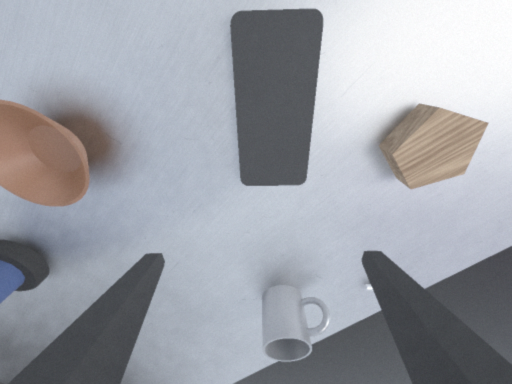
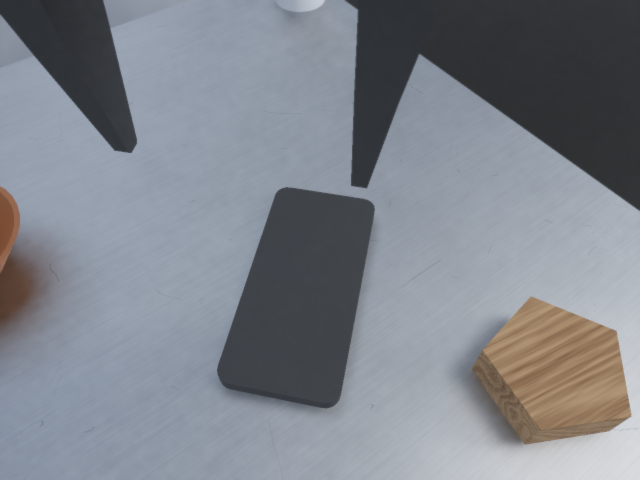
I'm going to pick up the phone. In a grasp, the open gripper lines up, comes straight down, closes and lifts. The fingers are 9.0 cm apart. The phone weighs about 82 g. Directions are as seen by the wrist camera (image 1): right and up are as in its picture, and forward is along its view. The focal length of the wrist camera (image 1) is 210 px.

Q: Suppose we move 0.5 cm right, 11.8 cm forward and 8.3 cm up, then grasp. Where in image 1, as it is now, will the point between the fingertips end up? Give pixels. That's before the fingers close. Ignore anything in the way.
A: (263, 138)

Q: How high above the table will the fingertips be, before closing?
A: 0.6 cm

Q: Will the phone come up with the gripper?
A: No.
